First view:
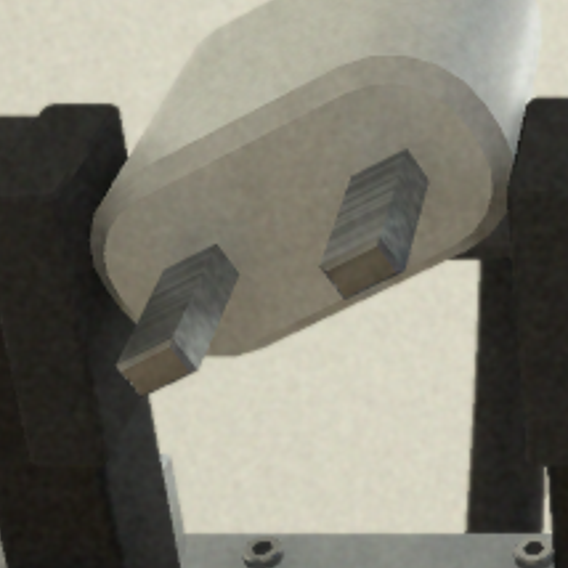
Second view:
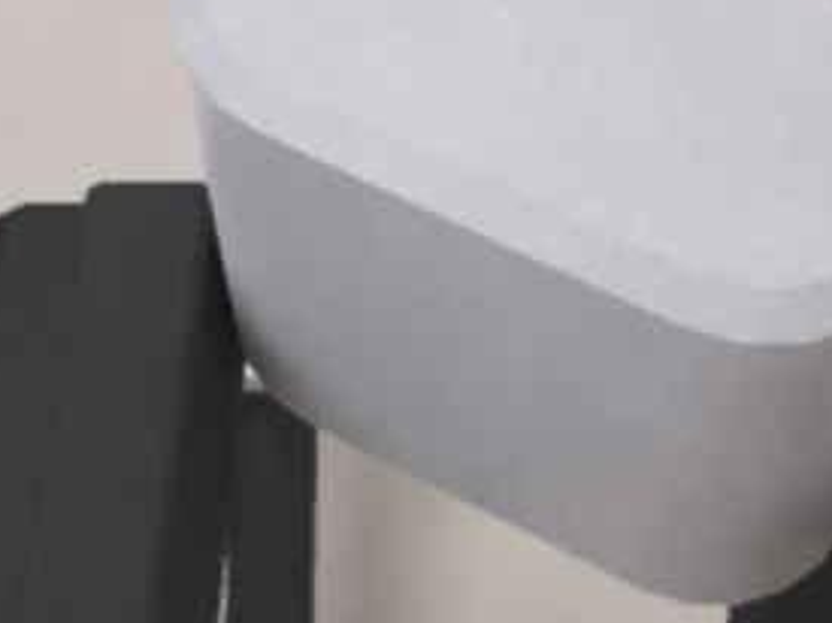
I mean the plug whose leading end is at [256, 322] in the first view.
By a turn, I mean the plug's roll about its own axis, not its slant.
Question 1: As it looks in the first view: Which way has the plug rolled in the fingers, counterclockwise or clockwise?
Counterclockwise
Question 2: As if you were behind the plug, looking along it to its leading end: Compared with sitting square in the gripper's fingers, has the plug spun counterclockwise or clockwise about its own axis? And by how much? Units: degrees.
27° clockwise
